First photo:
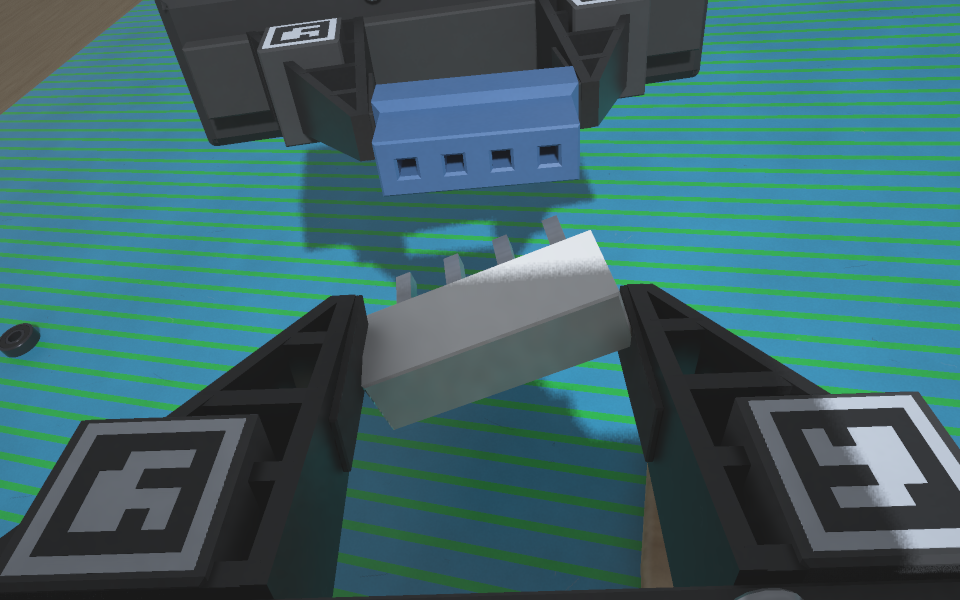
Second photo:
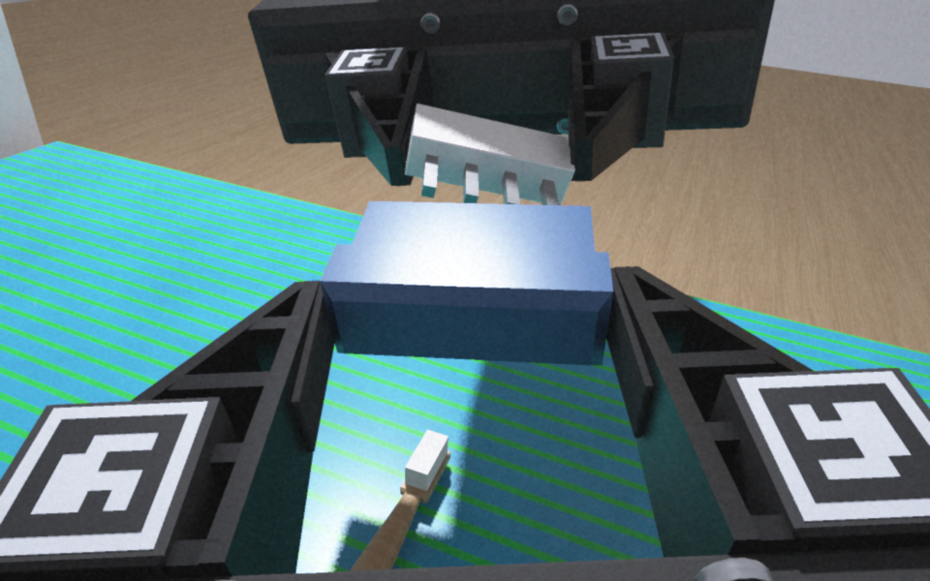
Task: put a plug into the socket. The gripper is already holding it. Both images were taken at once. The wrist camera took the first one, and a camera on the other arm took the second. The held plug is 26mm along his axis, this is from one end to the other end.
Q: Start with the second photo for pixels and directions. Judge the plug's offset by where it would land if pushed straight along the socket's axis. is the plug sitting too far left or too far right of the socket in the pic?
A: too far right

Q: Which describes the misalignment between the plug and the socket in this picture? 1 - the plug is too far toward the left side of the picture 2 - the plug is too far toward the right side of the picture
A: 2

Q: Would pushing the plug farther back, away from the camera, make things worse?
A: Yes

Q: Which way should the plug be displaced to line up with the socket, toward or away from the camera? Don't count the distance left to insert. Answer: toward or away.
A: toward

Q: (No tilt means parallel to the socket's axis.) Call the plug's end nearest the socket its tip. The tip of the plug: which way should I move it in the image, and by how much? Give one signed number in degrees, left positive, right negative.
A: 6.0°

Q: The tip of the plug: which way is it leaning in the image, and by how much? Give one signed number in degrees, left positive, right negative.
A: -6.0°
